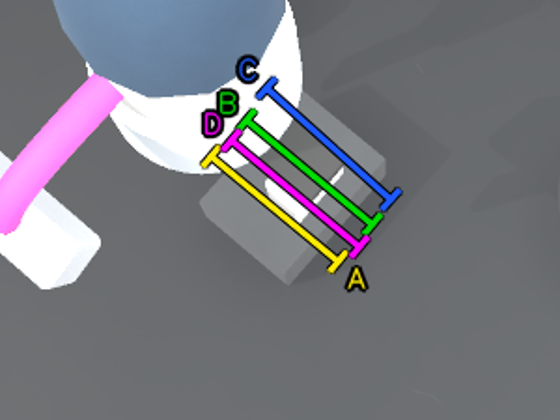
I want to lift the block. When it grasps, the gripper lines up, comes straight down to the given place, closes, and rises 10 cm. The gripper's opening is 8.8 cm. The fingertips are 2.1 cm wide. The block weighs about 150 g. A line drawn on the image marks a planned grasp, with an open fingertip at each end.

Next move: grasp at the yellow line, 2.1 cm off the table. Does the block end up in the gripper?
Yes
